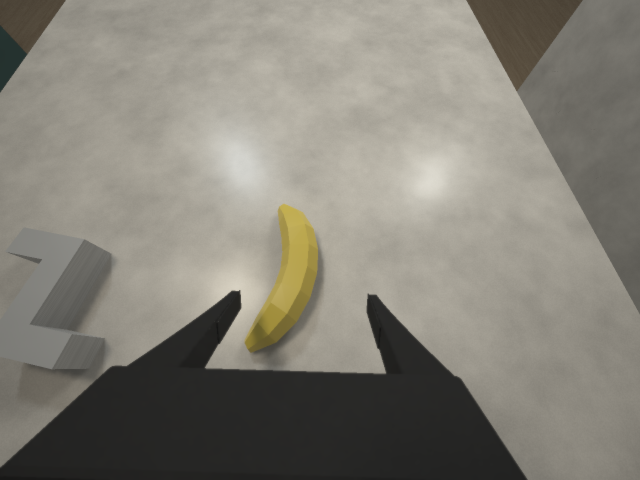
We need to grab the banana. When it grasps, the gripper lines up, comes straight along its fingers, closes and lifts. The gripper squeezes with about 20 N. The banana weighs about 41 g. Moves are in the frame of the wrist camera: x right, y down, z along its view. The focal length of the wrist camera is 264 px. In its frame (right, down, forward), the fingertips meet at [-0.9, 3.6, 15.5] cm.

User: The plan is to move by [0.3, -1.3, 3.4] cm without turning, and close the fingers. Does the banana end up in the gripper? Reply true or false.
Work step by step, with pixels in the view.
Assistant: Open fingertips: [260, 269] and [363, 272]
Their height above the table: 1.3 cm
Way in: clear.
The fingers overlap it by 1.8 cm from their tips.
Width at the pads: 2.7 cm
Once gripped, the pads press on it about 5° from head-on.
Weight: about 41 g
Center of mass: [290, 269]
The pads can hold that.
Answer: true
